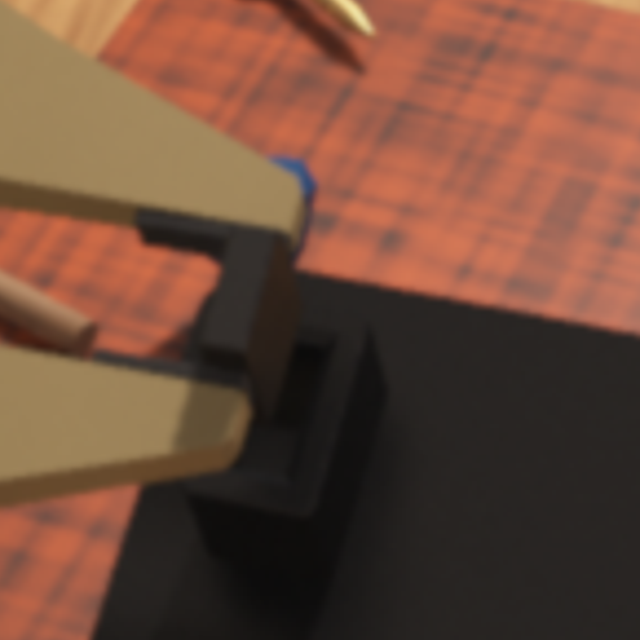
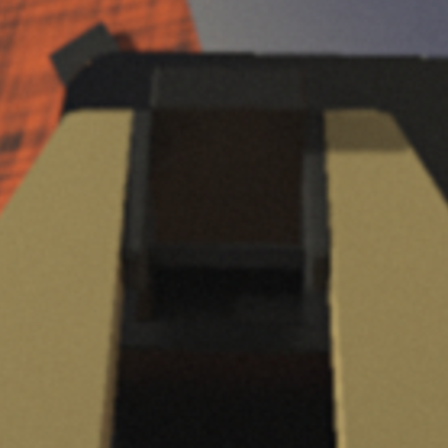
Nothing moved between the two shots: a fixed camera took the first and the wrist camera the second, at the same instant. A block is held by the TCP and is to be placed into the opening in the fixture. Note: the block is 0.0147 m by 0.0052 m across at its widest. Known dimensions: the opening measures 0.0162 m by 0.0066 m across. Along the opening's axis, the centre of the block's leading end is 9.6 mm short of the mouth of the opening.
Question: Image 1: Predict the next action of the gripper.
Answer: It's lined up and straight, so slide it straight in.
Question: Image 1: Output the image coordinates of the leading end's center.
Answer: (264, 363)
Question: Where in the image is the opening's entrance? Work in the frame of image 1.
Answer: (275, 400)
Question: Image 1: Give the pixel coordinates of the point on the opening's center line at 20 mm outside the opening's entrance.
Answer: (249, 322)
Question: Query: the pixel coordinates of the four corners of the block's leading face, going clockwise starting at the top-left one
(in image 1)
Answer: (259, 299), (303, 306), (270, 428), (224, 420)
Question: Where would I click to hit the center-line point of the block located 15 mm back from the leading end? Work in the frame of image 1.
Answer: (245, 305)
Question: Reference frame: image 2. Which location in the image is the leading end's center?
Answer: (227, 224)
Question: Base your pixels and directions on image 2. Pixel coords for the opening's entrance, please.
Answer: (228, 285)
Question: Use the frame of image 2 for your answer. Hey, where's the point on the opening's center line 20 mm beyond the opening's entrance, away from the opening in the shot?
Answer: (226, 157)
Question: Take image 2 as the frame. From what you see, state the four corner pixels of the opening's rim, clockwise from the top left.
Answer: (155, 256), (303, 260), (304, 314), (150, 310)
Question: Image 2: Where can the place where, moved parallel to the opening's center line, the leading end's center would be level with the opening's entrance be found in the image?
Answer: (227, 284)
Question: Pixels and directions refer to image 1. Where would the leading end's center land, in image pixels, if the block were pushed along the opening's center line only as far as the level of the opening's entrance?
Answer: (276, 400)
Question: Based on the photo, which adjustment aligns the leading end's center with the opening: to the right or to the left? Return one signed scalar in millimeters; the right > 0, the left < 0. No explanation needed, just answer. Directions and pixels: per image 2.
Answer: 0.0
